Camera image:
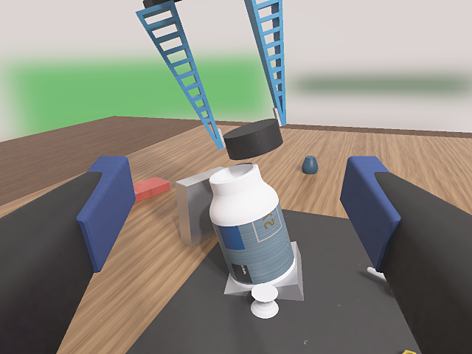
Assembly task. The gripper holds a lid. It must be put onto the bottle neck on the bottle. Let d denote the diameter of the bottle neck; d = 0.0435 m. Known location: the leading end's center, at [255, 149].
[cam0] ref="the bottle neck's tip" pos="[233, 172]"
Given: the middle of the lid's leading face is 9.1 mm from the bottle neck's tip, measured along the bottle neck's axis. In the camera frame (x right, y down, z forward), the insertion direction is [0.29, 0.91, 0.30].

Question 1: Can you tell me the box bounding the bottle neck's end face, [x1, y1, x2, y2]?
[209, 162, 256, 182]
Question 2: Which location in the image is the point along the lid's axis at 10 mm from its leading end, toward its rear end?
[252, 138]
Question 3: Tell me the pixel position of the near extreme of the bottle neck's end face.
[234, 179]
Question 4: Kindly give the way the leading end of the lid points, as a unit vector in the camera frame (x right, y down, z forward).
[0.31, 0.90, 0.30]
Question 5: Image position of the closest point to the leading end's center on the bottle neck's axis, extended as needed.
[229, 162]
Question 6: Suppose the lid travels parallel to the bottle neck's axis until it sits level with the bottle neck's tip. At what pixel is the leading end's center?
[258, 158]
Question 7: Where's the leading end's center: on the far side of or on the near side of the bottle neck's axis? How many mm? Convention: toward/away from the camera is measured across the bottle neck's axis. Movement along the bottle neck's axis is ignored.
Hard to tell from this view: probably between 9.0 mm to the far side and 22.0 mm to the far side. A closer look or another angle would help.
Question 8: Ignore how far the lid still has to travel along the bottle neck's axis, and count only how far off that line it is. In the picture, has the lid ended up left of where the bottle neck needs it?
No
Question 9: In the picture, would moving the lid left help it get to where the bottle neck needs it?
Yes
